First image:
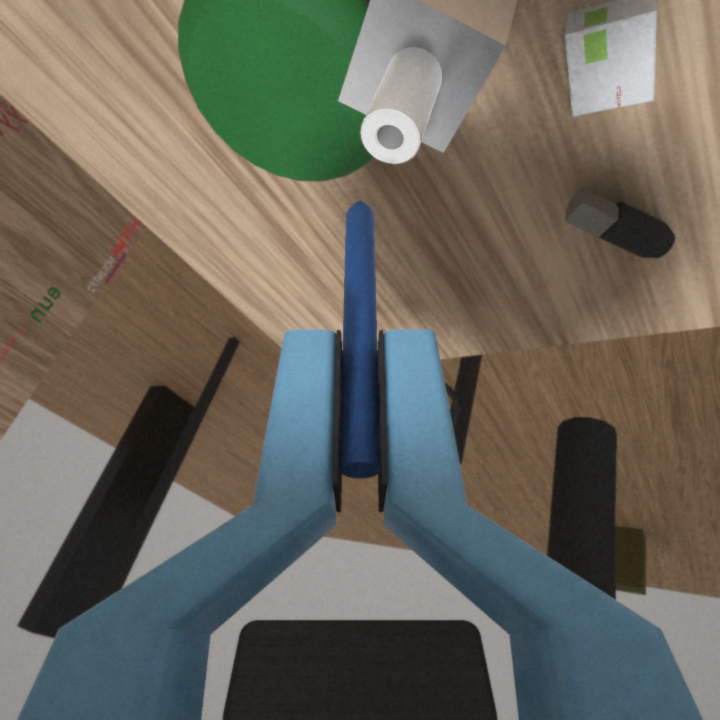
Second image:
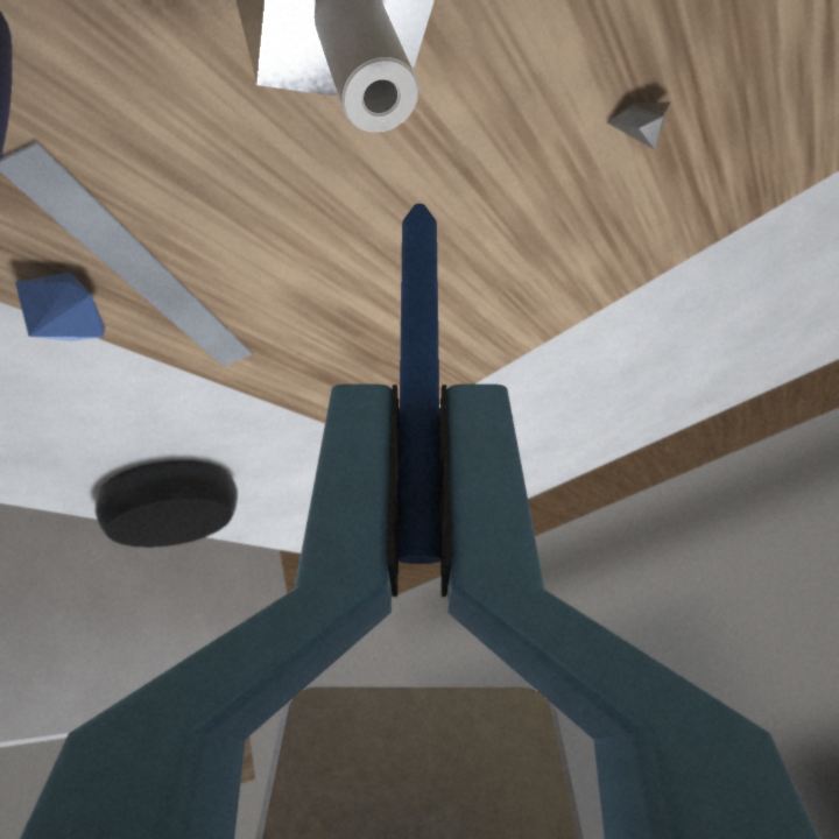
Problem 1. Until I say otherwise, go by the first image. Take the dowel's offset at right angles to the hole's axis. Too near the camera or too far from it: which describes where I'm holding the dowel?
Too near the camera.

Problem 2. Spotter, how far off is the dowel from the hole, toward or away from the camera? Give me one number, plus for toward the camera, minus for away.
+2 mm

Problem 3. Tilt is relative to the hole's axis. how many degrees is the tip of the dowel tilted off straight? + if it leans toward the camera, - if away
-9°

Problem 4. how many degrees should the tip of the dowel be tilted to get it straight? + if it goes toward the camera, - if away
+9°

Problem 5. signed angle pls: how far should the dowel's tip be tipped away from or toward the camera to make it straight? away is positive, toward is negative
-9°

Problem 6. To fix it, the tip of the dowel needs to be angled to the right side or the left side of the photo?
It needs to be angled to the right side.
